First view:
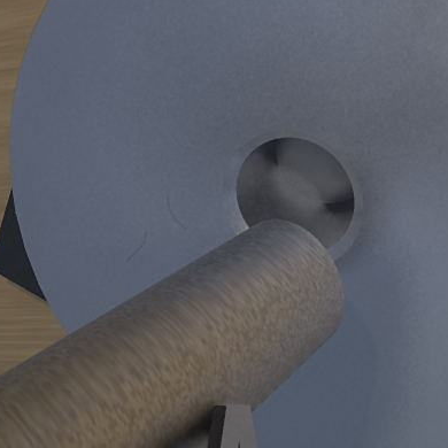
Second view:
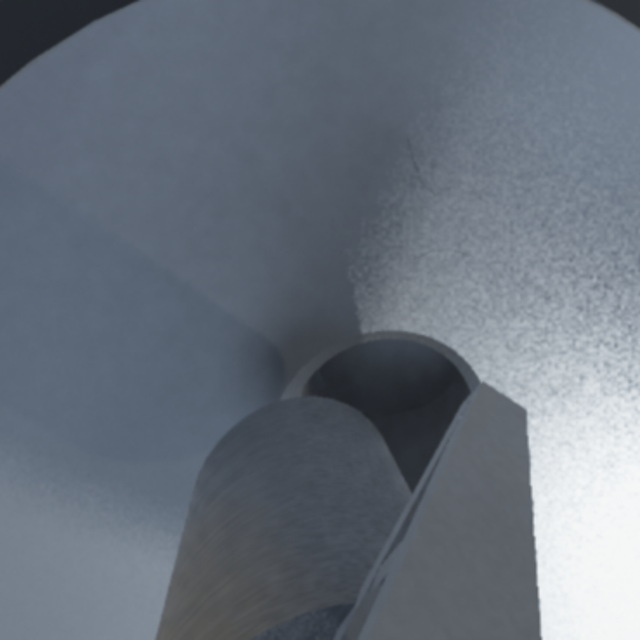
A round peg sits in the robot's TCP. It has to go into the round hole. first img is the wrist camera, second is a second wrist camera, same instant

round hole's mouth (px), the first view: (290, 201)
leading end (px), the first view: (288, 282)
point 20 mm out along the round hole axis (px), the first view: (255, 250)
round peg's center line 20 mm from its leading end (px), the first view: (207, 343)
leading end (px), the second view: (295, 496)
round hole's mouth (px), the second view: (383, 431)
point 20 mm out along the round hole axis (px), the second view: (372, 522)
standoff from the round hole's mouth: 14.3 mm
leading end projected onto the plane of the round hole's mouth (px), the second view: (311, 432)
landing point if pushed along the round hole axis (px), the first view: (310, 243)
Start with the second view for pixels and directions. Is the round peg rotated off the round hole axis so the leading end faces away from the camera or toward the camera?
away
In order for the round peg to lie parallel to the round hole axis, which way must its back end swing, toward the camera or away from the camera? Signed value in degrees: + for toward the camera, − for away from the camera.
-18
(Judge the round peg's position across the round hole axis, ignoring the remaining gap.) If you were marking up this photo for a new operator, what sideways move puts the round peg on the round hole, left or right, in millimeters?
Right, 8.8 mm
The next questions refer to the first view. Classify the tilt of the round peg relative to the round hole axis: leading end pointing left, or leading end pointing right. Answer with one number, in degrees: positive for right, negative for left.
19
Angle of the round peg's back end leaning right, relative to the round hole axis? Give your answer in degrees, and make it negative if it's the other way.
-19
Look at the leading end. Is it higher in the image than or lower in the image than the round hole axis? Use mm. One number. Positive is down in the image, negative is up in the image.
8.0
